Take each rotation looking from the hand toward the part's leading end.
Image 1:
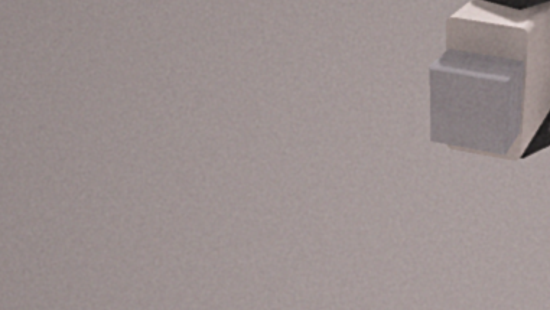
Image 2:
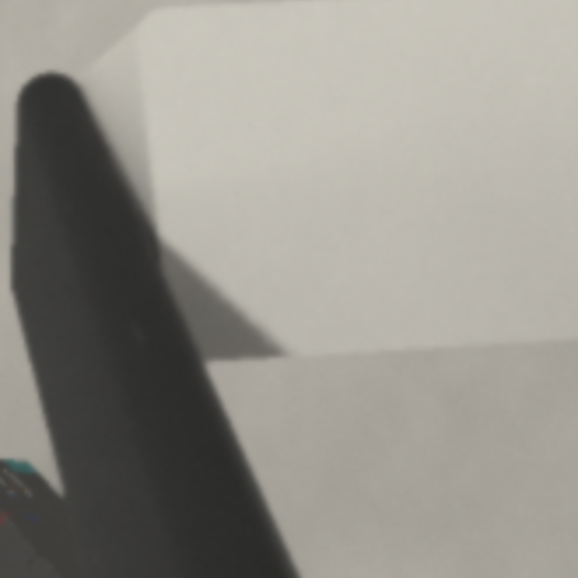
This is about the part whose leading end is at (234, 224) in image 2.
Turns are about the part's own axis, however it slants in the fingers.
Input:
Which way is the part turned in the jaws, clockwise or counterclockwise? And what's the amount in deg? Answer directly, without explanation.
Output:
4° counterclockwise
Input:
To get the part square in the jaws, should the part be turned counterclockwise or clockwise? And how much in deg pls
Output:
4° clockwise
